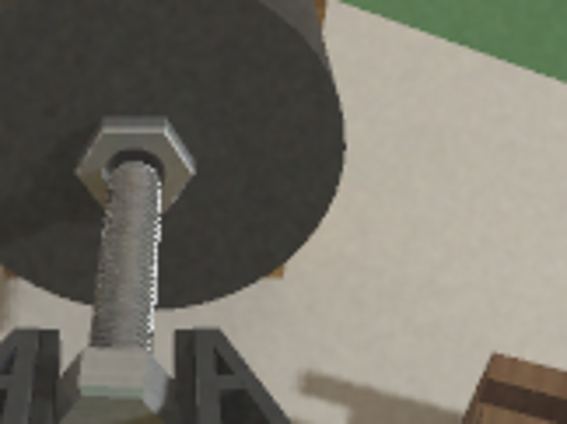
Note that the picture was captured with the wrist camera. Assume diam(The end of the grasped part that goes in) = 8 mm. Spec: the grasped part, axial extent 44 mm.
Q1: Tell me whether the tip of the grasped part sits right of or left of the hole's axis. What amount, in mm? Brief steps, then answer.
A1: Tip at (135, 183), hole at (134, 174)
Gap along the axis ≈ 1.9 mm
Pushed straight in, it lands at (135, 175)
Its miss has a component of 0.5 px right
Scale that way ≈ 6.77 px/mm
Offset = 0.5 / 6.77 = 0.1 mm
Answer: Right, 0.1 mm

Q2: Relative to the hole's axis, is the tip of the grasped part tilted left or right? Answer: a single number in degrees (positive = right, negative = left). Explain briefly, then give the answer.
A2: Tip at (135, 183)
30 mm back along its center line: (121, 333)
If it were straight, that would be at (132, 334)
The difference has a component of 10.7 px left
At about 8.13 px/mm, that's 10.7 / 8.13 = 1.3 mm
Its tail end leans asin(1.3 / 30) = 2° that way, so its tip points right
Answer: +2

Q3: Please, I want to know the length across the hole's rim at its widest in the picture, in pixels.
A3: 62 px

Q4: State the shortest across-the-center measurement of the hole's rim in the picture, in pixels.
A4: 51 px

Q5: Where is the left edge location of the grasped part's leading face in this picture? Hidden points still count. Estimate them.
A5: (108, 181)

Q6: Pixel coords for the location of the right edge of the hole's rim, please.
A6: (165, 175)

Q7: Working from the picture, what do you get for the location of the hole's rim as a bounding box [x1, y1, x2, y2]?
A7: [103, 148, 165, 199]

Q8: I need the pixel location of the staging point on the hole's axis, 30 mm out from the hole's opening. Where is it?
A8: (131, 322)

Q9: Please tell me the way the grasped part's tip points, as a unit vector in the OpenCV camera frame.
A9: [0.04, -0.75, 0.66]
